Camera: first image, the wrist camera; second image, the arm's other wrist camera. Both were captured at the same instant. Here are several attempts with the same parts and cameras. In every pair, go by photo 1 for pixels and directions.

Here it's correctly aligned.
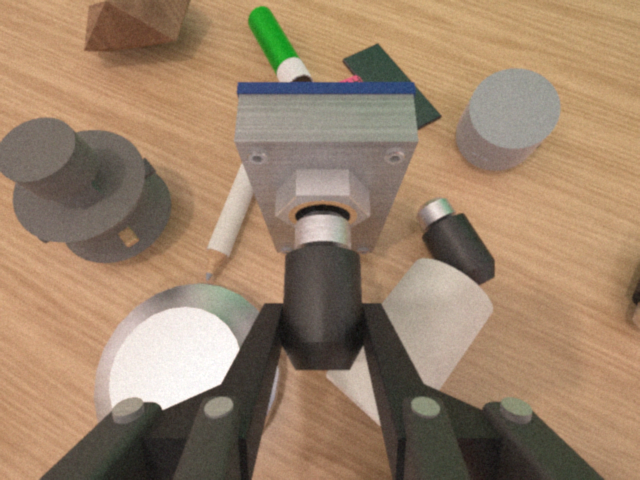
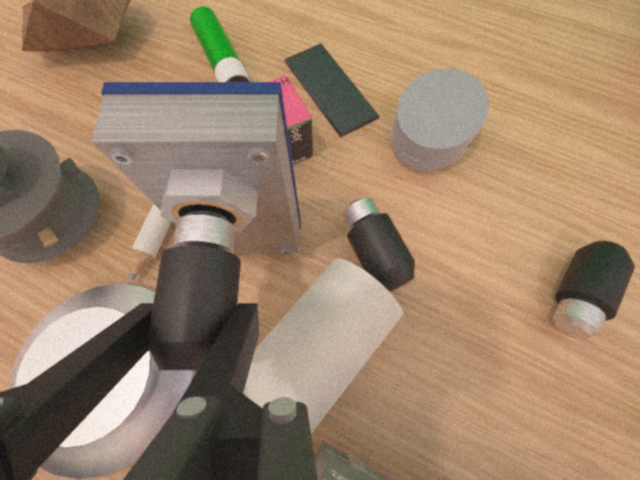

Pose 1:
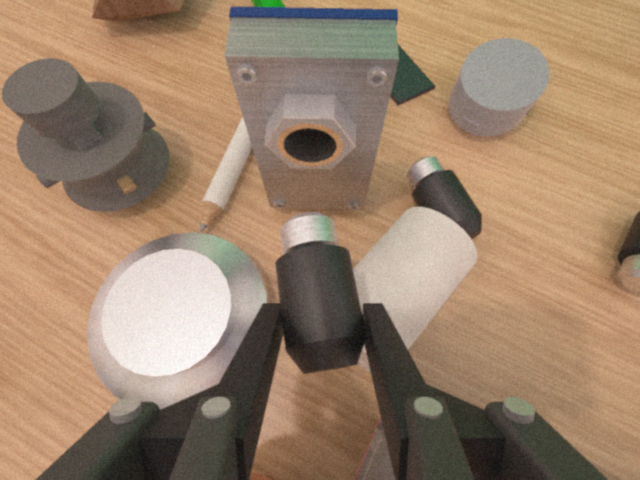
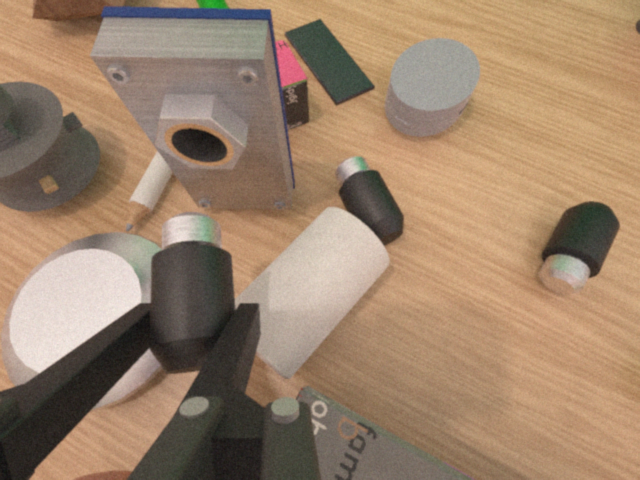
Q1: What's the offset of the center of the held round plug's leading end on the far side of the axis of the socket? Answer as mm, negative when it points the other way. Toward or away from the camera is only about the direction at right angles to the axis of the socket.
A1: 5
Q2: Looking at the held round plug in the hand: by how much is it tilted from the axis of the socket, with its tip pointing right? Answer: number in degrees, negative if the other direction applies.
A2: -11
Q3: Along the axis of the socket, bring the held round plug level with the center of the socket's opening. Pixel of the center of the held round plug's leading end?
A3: [309, 155]
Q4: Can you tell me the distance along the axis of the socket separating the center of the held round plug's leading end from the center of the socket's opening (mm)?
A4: 26

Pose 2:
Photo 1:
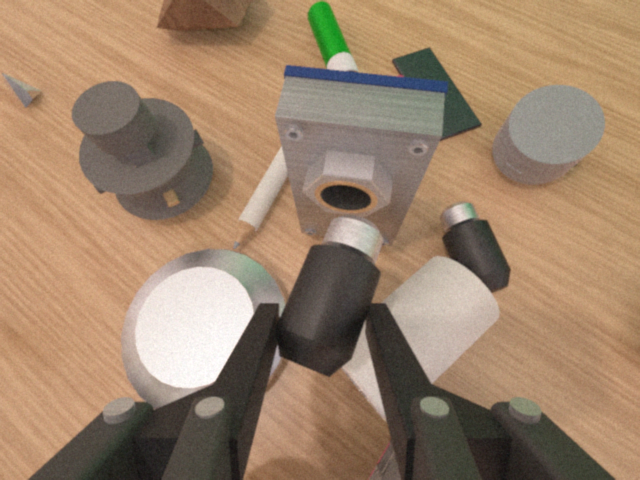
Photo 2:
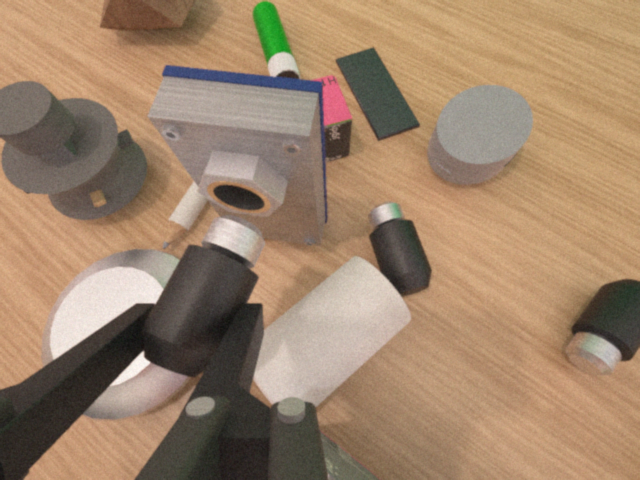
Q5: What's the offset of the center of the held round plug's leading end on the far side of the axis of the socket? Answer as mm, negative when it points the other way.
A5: -6
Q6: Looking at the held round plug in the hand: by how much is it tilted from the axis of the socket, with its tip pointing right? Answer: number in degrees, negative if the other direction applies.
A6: 12
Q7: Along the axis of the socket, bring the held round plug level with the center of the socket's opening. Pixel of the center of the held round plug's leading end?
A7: [364, 192]
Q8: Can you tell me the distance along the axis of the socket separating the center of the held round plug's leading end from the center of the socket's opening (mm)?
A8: 13

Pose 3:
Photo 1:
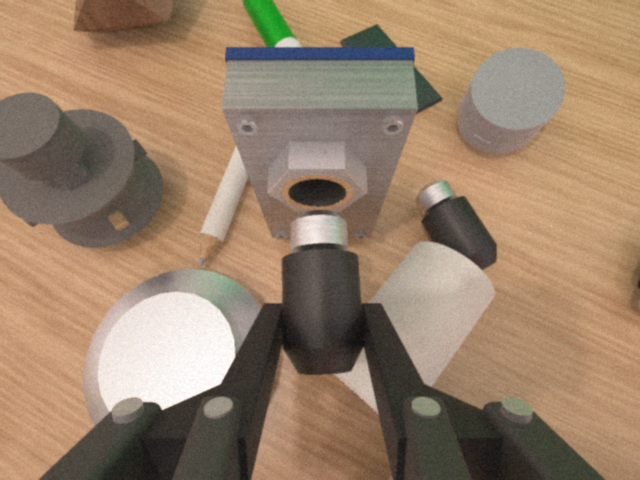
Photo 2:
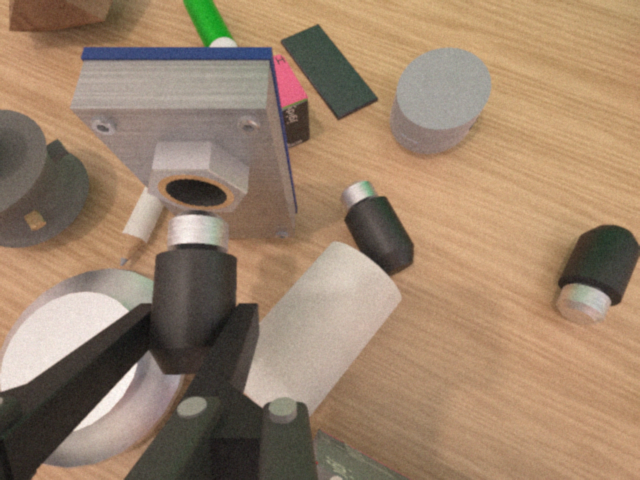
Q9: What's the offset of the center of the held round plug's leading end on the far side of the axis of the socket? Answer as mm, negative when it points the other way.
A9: 4
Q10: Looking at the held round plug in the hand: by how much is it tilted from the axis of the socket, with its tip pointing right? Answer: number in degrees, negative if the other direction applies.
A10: -3
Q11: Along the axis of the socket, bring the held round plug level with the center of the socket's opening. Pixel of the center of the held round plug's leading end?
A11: [318, 199]
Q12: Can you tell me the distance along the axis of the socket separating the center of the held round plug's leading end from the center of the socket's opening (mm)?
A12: 6
